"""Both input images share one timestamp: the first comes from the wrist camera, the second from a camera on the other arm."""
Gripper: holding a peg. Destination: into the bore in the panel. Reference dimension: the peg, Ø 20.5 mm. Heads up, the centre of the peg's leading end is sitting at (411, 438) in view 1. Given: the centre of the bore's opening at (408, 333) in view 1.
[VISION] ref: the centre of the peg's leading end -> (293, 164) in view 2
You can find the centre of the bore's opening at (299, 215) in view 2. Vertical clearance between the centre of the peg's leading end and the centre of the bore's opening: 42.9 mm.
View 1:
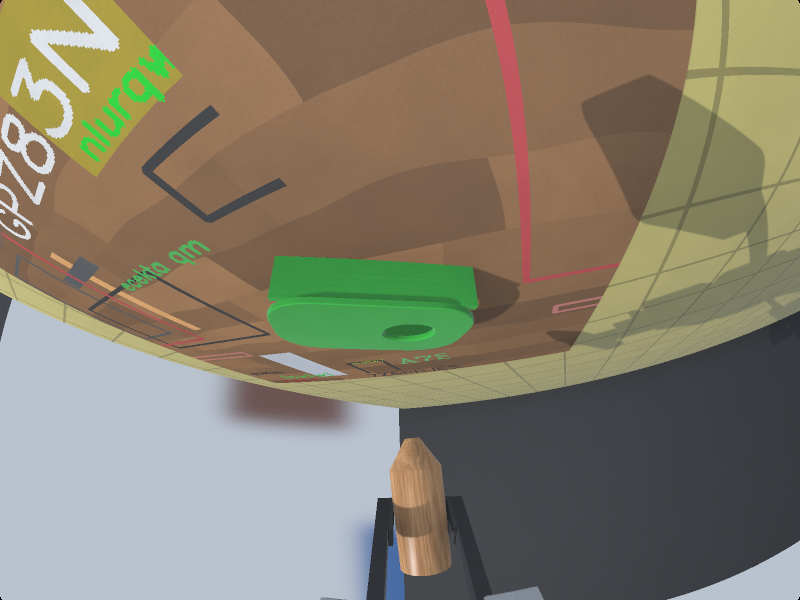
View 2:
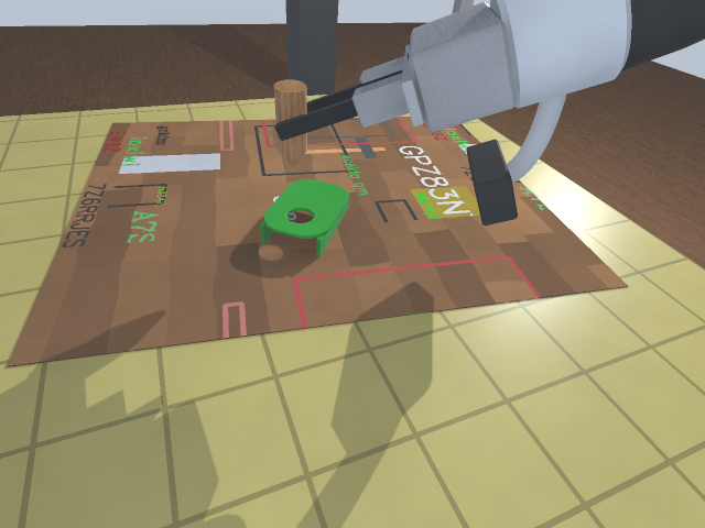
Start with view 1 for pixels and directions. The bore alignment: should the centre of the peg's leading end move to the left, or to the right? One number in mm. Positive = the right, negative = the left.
0.3
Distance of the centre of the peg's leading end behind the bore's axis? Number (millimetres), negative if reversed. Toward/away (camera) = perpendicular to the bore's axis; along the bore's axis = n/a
4.8
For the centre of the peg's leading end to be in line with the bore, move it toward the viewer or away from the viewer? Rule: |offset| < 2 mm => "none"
toward
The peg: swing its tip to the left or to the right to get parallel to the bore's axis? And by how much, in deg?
right, 4.2 degrees
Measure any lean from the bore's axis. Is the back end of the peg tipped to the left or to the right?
right
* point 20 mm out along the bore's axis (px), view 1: (410, 381)
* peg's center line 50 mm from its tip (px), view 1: (424, 552)
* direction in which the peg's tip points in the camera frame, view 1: [-0.10, -0.90, 0.42]
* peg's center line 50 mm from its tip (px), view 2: (290, 96)
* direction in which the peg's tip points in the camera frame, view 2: [-0.06, 0.71, 0.70]
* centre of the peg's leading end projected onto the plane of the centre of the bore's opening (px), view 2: (293, 214)
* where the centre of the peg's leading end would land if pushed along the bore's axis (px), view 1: (408, 337)
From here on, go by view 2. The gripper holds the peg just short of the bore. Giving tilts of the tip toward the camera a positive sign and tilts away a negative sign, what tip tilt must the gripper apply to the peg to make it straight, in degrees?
+4.1°
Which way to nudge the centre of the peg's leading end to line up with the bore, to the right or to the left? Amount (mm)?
right, 4.7 mm
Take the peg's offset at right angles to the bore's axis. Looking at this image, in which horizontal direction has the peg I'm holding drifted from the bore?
To the left.
